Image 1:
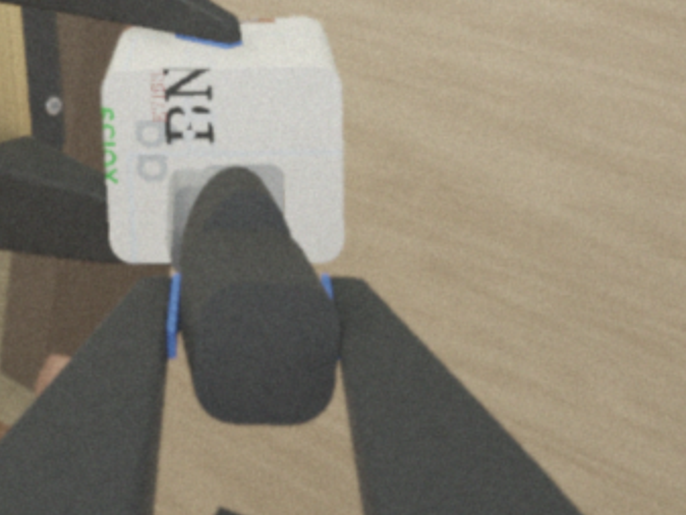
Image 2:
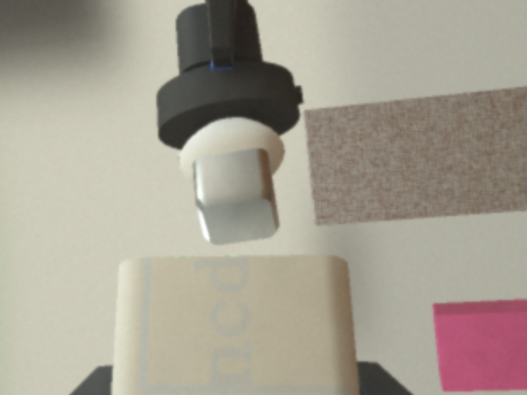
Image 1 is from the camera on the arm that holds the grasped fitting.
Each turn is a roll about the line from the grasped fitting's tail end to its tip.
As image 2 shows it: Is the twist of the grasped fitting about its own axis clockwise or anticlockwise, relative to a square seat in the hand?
anticlockwise
